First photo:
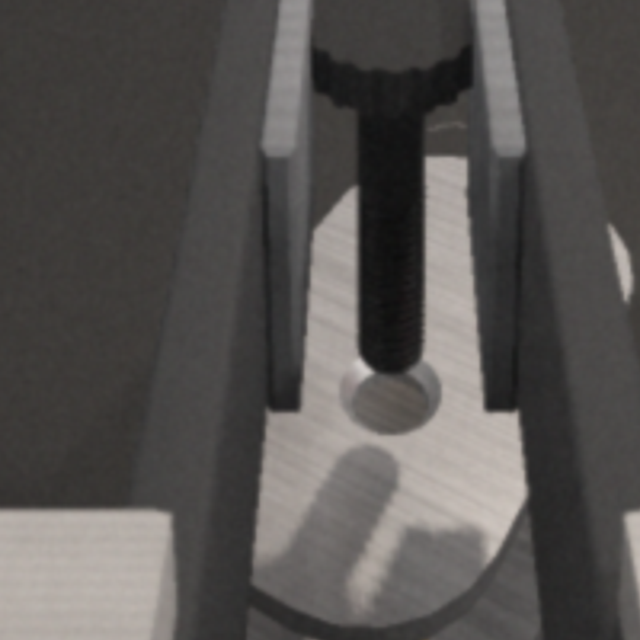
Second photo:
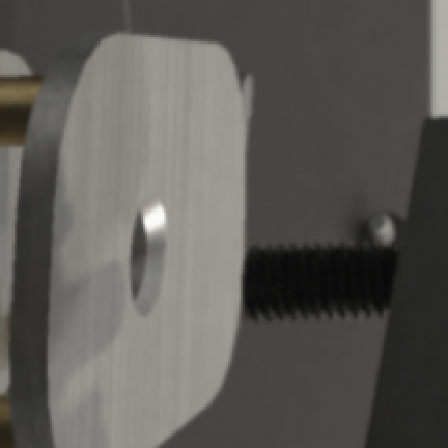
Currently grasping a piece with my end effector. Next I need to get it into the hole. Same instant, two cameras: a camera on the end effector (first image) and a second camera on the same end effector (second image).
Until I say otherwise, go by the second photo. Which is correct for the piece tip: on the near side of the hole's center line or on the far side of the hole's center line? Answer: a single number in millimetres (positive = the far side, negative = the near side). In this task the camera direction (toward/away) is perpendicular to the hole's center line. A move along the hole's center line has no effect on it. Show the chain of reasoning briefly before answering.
The second photo: tip at (248, 283), hole at (148, 254)
The first photo: tip at (390, 349), hole at (390, 391)
Let g be the gap along the axis, d the offset away from the second photo's camera, and s the offset downward in the second photo
s ≈ 2.4 mm
In the second photo it looks 7.6 mm out along the axis: 0.96 g + 0.29 d = 7.6
In the first photo it looks 0.0 mm across the axis (right is positive): 0.59 d + 0.81 s = 0.0
Solving: g = 8.9 mm, d = -3.3 mm
So: -3.3
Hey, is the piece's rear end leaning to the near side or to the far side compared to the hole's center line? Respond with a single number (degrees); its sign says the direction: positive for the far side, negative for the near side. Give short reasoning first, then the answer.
If it were straight, the piece would be seen about 77° from end-on
It's seen about 77° from end-on
Its rear end leans 77 - 77 = 0°
So: 0
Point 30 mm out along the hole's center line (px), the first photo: (390, 116)
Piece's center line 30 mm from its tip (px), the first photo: (391, 55)
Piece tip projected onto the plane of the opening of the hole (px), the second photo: (133, 286)
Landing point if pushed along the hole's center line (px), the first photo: (390, 429)
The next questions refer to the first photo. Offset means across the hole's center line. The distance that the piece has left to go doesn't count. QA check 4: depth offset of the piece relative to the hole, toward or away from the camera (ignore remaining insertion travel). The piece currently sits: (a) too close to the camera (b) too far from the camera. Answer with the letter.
a
